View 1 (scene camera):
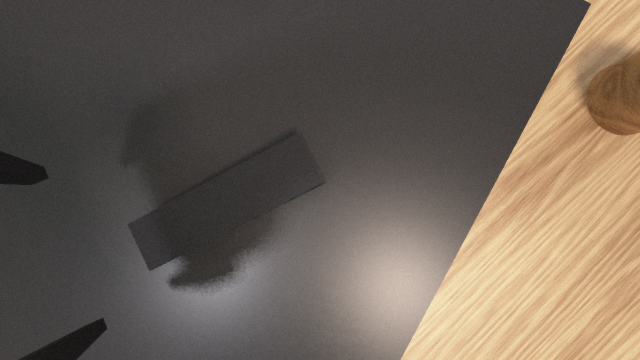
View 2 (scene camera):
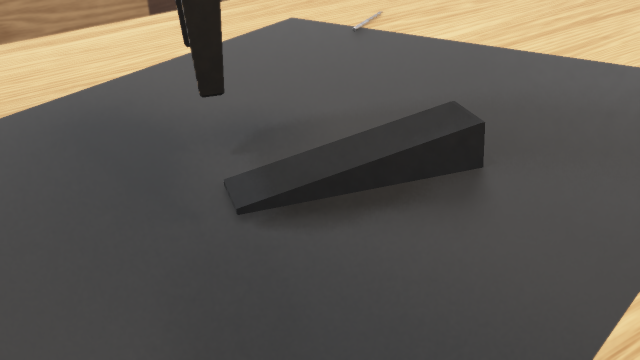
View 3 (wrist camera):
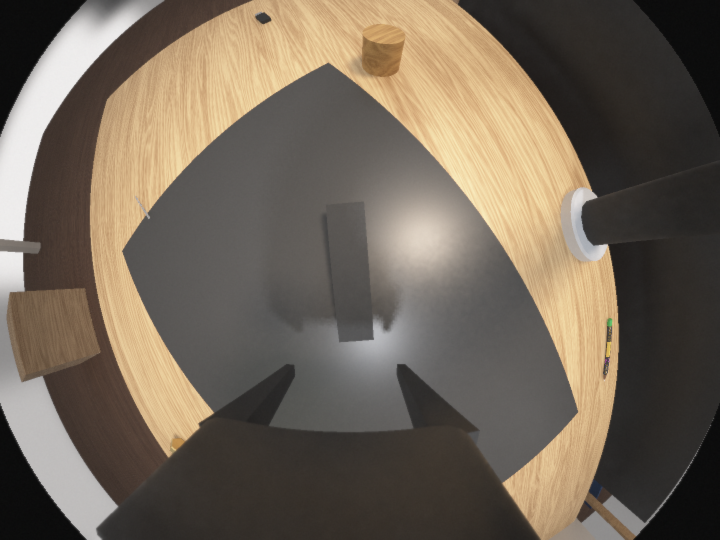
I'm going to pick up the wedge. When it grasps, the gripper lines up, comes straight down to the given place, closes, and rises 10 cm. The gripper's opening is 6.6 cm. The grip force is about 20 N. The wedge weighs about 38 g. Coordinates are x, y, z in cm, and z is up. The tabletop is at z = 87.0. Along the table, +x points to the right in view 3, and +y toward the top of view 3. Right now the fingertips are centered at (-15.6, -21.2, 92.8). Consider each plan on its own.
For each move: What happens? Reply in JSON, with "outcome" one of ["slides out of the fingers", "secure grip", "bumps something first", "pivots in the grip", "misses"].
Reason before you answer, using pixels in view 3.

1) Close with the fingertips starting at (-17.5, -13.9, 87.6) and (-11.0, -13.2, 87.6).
Open fingertips: (325, 260) and (404, 252)
Their height above the table: 0.6 cm
Way in: clear.
The fingers overlap it by 1.0 cm from their tips.
Width at the pads: 2.9 cm
Once gripped, the pads press on it head-on.
Weight: about 38 g
Center of mass: (349, 257), 0.1 cm horizontally from the middle of where it's gripped
The pads can hold that.
Answer: {"outcome": "secure grip"}

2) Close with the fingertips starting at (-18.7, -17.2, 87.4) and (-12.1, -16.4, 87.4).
Open fingertips: (312, 300) and (390, 290)
Their height above the table: 0.4 cm
Way in: clear.
The fingers overlap it by 0.6 cm from their tips.
Width at the pads: 2.9 cm
Once gripped, the pads press on it head-on.
Weight: about 38 g
Center of mass: (349, 257), 3.1 cm horizontally from the middle of where it's gripped
The pads can hold that.
Answer: {"outcome": "secure grip"}

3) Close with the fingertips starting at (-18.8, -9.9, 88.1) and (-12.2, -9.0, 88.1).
Open fingertips: (310, 212) and (389, 201)
Their height above the table: 1.1 cm
Way in: clear.
The fingers overlap it by 1.1 cm from their tips.
Width at the pads: 2.9 cm
Once gripped, the pads press on it head-on.
Weight: about 38 g
Center of mass: (349, 257), 4.1 cm horizontally from the middle of where it's gripped
The pads can hold that.
Answer: {"outcome": "secure grip"}

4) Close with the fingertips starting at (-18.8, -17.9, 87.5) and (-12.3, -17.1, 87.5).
Open fingertips: (310, 308) and (389, 299)
Their height above the table: 0.5 cm
Way in: clear.
The fingers overlap it by 0.4 cm from their tips.
Width at the pads: 2.9 cm
Once gripped, the pads press on it about 5° from head-on.
Weight: about 38 g
Center of mass: (349, 257), 3.8 cm horizontally from the middle of where it's gripped
The pads can hold that.
Answer: {"outcome": "secure grip"}

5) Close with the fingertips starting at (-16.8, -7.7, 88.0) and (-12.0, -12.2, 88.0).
Open fingertips: (334, 186) and (392, 239)
Their height above the table: 1.0 cm
Way in: clear.
The fingers overlap it by 1.2 cm from their tips.
They meet a corner or a slope.
That's too steep for friction to hold.
Answer: {"outcome": "slides out of the fingers"}
